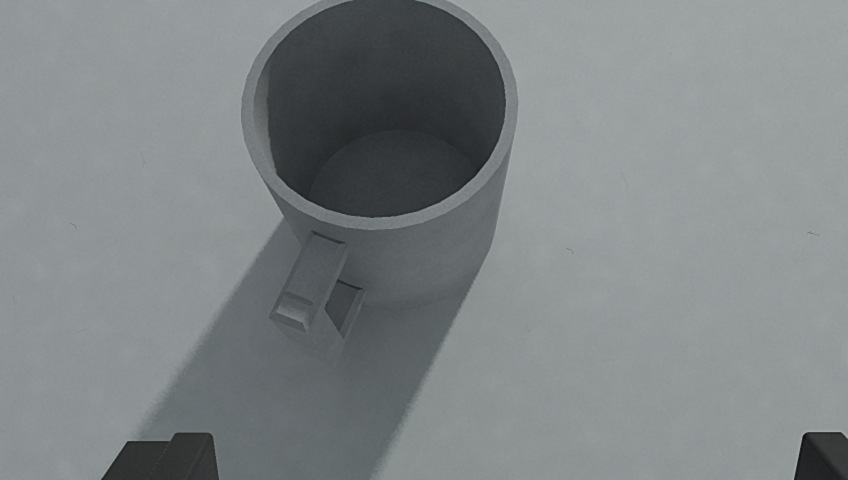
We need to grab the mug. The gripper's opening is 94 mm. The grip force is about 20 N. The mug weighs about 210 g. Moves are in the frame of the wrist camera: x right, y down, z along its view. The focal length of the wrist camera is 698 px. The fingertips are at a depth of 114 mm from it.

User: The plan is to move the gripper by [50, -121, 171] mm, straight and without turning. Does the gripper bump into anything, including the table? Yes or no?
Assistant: Yes

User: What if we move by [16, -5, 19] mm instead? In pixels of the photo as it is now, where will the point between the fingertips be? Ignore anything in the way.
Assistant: [575, 411]

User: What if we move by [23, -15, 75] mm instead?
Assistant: [555, 325]

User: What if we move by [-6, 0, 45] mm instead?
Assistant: [452, 406]
